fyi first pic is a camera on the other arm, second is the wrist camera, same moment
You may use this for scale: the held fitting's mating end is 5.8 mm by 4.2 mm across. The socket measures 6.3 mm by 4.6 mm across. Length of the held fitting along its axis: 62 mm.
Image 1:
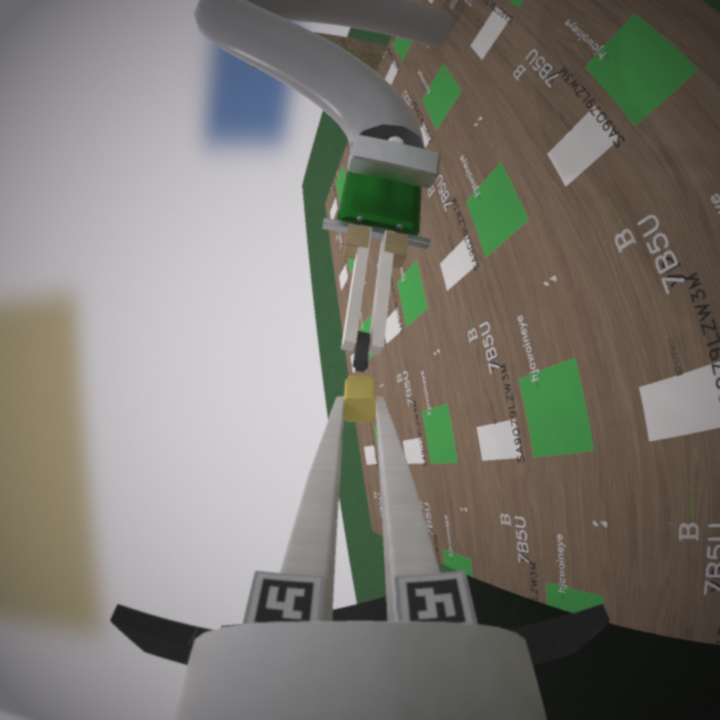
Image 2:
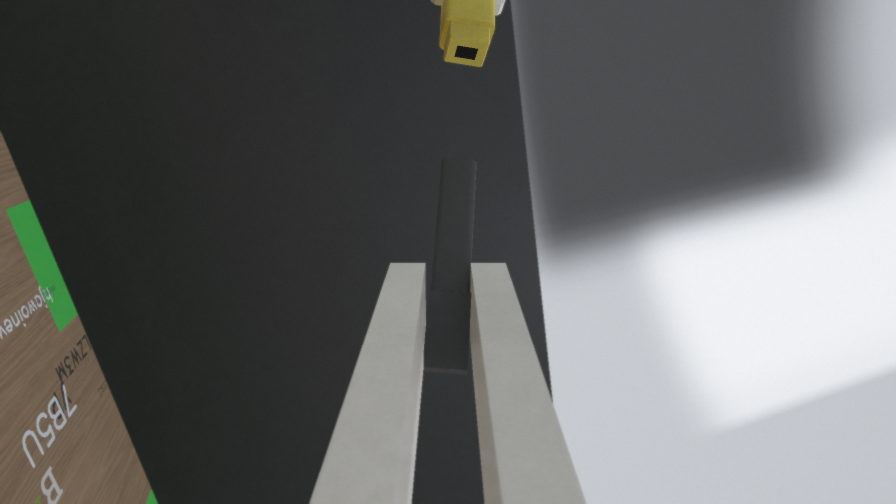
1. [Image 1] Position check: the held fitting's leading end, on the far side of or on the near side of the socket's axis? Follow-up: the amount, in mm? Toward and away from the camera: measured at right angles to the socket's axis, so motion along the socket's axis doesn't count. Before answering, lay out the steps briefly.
Image 1: tip at x=360, y=368, socket at x=359, y=383
Image 2: tip at x=459, y=148, socket at x=466, y=52
Let g be the gap along the axis, d the offset away from image 1's camera, and s the offset to the right in image 1
s ≈ 0.1 mm
In image 1 it looks 9.2 mm out along the axis: 0.46 g - 0.89 d = 9.2
In image 2 it looks 25.2 mm out along the axis: 0.72 g + 0.68 d - 0.14 s = 25.2
Solving: g = 30.1 mm, d = 5.2 mm
Final answer: Far side, 5.2 mm

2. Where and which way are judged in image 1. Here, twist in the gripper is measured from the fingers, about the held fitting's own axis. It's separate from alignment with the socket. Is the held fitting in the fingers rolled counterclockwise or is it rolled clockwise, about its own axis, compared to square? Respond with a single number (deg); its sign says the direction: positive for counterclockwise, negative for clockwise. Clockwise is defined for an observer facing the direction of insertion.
0

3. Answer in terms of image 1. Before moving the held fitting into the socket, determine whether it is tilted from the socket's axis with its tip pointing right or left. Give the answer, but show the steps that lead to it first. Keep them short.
Tip at x=360, y=368
50 mm back along its center line: x=362, y=340
If it were straight, that would be at x=360, y=340
The difference has a component of 2.3 px right
At about 1.34 px/mm, that's 2.3 / 1.34 = 1.7 mm
Its back end leans asin(1.7 / 50) = 2° that way, so its tip points left
Final answer: Left

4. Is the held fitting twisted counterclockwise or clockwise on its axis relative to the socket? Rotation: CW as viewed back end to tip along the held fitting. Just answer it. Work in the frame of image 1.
Counterclockwise
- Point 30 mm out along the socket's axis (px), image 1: x=359, y=360
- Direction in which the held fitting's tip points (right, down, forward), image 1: [-0.03, 0.40, -0.92]
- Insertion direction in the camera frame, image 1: [0.00, 0.40, -0.92]
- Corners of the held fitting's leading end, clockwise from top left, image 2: x=449, y=143, x=470, y=144, x=469, y=153, x=449, y=152
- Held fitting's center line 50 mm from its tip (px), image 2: x=448, y=319
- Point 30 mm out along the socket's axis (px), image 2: x=464, y=137
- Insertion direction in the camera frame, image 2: [0.03, -0.92, 0.40]
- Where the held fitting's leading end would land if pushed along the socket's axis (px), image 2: x=462, y=65
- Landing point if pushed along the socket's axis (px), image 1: x=360, y=392

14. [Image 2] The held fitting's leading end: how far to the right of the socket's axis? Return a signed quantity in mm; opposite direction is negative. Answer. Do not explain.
-1.1
